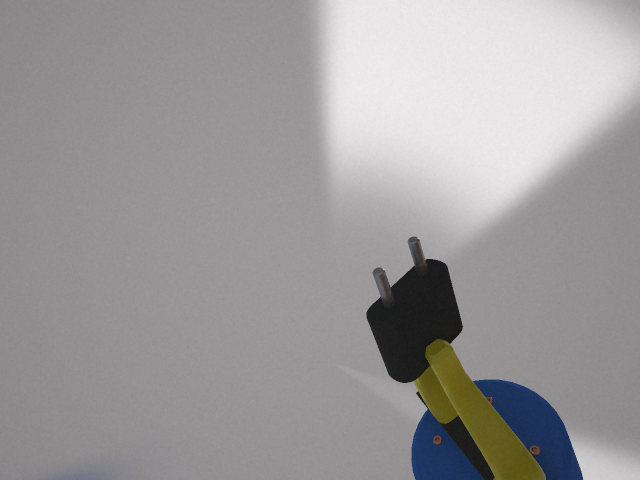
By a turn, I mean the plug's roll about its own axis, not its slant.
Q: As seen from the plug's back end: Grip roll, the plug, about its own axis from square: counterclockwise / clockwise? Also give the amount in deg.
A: clockwise, 18°
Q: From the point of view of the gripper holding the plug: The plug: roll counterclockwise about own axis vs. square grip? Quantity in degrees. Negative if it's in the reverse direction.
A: -18
